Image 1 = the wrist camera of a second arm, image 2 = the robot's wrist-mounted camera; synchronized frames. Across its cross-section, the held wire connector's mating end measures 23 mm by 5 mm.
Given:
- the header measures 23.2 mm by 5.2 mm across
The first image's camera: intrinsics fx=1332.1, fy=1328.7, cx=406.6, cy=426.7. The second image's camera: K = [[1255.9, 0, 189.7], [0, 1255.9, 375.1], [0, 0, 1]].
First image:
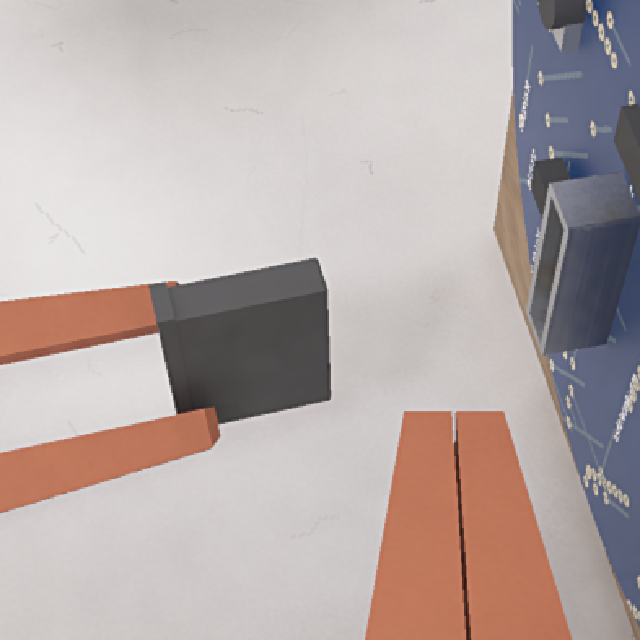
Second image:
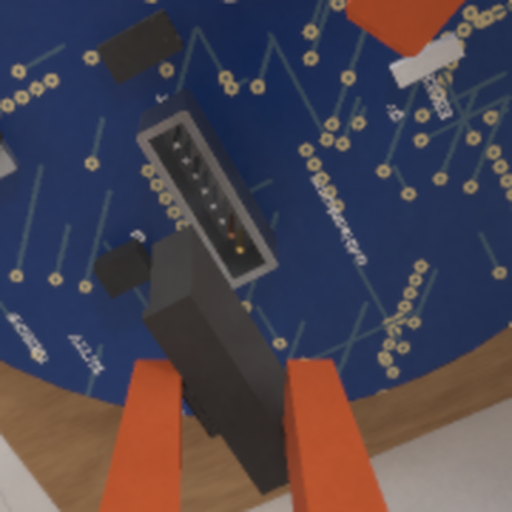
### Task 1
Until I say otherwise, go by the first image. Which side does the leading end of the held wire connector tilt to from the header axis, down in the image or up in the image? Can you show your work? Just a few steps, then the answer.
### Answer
Leading end at (325, 332)
10 mm back along its center line: (245, 349)
If it were straight, that would be at (244, 346)
The difference has a component of 2.9 px down in the image
At about 8.26 px/mm, that's 2.9 / 8.26 = 0.4 mm
Its back end leans asin(0.4 / 10) = 2° that way, so its leading end points up in the image
Answer: Up
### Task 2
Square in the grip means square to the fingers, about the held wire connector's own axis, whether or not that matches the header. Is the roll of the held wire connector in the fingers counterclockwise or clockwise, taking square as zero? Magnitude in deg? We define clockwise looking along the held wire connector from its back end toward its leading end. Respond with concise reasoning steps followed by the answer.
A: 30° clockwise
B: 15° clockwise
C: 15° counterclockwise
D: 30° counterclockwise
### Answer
Across its leading end, its midline runs from (320, 316) to (330, 348)
Square in the fingers, that would run from (320, 312) to (329, 352)
So it's rolled about 30° counterclockwise
Answer: D
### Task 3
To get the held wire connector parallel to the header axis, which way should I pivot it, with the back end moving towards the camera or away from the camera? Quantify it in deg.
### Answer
Away, 2°
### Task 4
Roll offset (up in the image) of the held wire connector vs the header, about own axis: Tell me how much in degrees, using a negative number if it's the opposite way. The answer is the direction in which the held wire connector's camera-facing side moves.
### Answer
+1
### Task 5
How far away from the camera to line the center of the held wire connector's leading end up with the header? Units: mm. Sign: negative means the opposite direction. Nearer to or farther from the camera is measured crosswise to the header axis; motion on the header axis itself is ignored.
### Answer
-1.0
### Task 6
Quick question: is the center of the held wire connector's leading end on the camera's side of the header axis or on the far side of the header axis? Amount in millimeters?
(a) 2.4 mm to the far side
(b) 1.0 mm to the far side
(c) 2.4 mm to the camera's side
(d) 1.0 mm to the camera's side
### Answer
b
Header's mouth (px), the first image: (545, 274)
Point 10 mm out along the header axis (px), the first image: (468, 287)
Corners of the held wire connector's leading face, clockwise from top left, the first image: (318, 256), (328, 289), (331, 400), (322, 369)
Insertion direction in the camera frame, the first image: [0.97, -0.18, 0.15]
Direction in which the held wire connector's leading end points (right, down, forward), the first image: [0.96, -0.22, 0.17]
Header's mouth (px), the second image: (208, 203)
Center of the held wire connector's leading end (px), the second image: (223, 312)
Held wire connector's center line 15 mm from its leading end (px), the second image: (226, 377)
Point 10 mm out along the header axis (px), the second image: (206, 235)
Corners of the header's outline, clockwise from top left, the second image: (147, 140), (182, 121), (266, 263), (233, 279)
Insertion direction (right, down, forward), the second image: [0.04, -0.52, 0.85]
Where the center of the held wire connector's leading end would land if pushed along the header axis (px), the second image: (226, 212)
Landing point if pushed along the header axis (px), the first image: (546, 294)
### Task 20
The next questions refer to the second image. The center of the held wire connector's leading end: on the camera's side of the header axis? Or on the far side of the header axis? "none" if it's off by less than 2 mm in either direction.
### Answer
none
